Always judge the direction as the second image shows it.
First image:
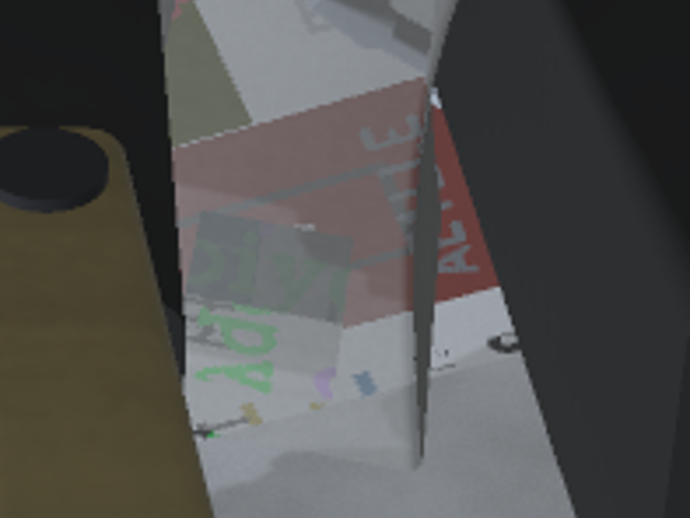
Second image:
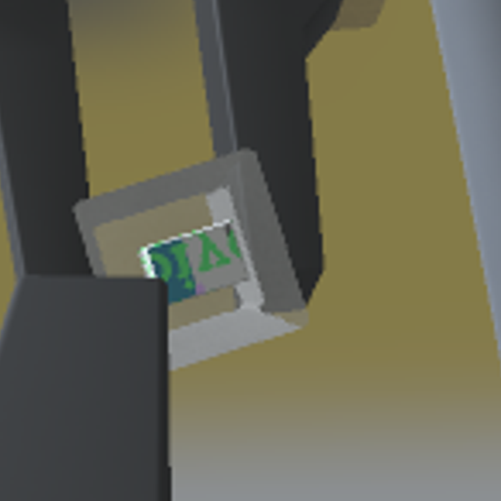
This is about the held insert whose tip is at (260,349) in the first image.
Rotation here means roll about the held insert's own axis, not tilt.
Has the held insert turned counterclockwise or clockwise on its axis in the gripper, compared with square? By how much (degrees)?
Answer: Counterclockwise, 12°
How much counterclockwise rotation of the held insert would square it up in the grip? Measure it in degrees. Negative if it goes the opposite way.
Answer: -12
